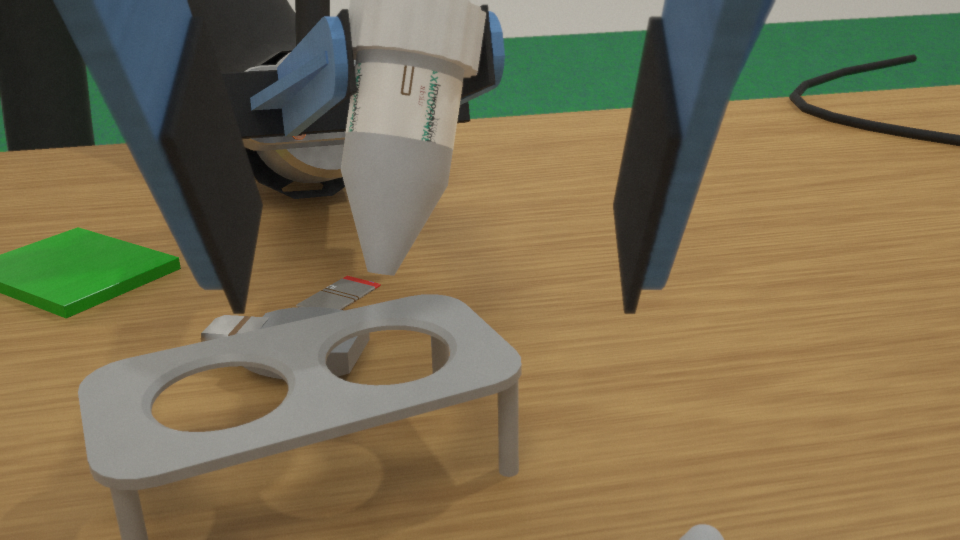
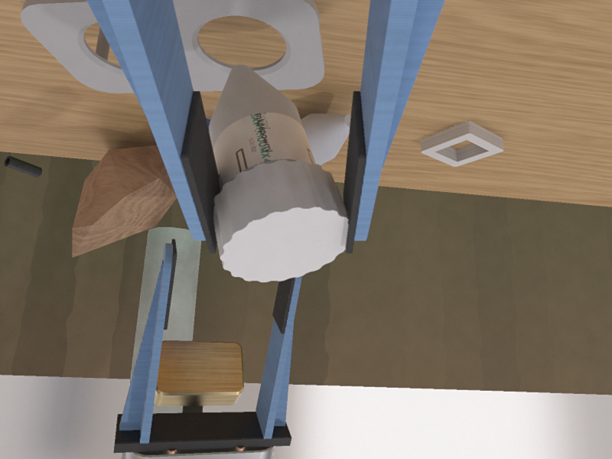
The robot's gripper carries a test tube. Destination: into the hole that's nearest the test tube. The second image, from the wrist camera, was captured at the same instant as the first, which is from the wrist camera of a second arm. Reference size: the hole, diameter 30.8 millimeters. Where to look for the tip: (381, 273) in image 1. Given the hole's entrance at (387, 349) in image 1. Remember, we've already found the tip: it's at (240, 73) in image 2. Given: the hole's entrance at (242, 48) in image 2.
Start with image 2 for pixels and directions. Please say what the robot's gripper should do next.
Swing the test tube's tail end 13 degrees to the left and 20 degrees away from the viewer, pivoting on its tip. Move the test tube 10.2 mm away from the viewer. Then guide it straight in.
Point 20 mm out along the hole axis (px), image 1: (382, 275)
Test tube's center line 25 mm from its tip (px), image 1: (395, 173)
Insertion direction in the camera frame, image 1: [0.02, 0.91, 0.40]
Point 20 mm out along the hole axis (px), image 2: (237, 100)
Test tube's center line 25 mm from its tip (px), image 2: (255, 128)
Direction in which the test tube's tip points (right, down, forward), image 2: [-0.25, -0.81, 0.53]
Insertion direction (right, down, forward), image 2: [0.04, -0.96, 0.26]
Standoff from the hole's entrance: 15.9 mm
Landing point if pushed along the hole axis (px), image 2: (244, 30)
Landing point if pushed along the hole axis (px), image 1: (385, 330)
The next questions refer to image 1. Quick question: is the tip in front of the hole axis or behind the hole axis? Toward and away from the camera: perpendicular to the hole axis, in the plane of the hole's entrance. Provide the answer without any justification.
Behind
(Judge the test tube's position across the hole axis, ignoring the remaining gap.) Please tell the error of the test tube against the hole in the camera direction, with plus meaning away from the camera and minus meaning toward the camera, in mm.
+10.2 mm
